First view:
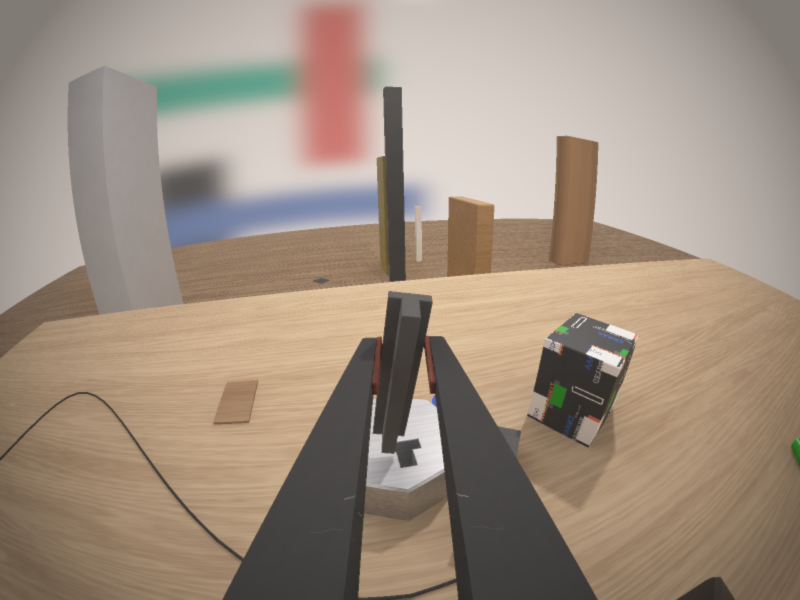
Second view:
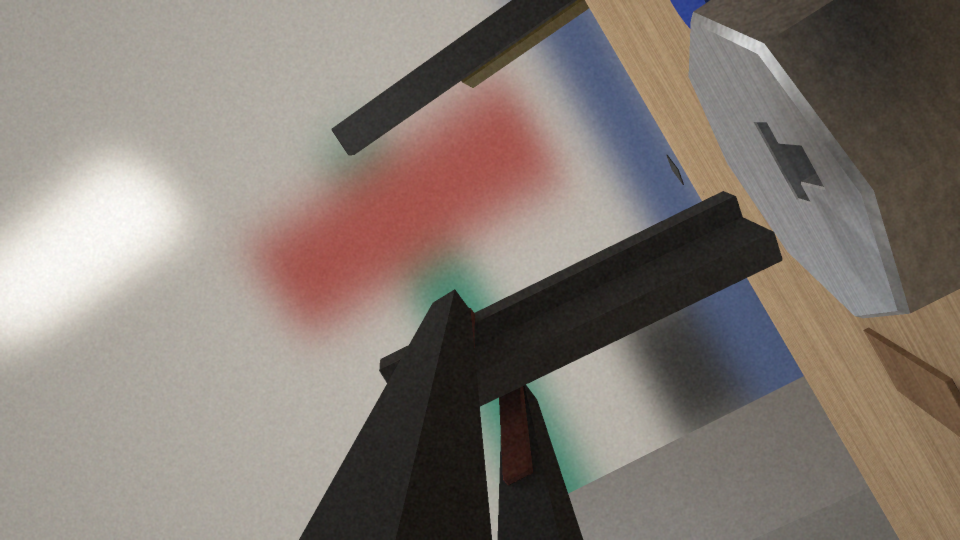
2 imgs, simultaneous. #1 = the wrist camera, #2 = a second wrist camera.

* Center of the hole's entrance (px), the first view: [405, 453]
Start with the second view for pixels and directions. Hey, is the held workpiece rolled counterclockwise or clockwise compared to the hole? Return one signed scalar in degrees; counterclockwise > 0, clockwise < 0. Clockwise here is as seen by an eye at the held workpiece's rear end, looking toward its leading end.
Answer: -11.2
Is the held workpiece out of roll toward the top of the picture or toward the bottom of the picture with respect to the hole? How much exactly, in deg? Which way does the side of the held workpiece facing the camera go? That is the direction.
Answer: 11.2° down
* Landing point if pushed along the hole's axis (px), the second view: [813, 201]
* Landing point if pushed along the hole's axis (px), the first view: [389, 455]
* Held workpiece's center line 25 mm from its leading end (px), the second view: [639, 290]
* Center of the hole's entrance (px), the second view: [793, 164]
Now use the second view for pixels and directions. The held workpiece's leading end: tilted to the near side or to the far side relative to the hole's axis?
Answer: Far side
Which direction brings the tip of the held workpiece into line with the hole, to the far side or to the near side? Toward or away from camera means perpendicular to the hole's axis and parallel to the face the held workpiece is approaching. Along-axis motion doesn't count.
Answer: Near side
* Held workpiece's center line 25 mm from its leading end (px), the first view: [393, 408]
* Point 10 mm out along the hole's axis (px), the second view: [744, 192]
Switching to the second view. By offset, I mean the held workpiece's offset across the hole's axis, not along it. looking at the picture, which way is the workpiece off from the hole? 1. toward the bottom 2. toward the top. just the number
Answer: 1
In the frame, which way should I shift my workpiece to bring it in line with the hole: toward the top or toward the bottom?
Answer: top
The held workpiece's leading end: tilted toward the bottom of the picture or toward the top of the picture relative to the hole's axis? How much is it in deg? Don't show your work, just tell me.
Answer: 3.7° down
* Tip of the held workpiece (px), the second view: [756, 234]
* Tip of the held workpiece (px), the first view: [388, 440]
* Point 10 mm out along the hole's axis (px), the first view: [405, 440]
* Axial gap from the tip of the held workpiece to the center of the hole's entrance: 0.0118 m
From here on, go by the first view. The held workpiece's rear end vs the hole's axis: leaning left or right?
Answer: Right
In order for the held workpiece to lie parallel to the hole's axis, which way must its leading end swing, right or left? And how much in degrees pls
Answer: 7.9° right
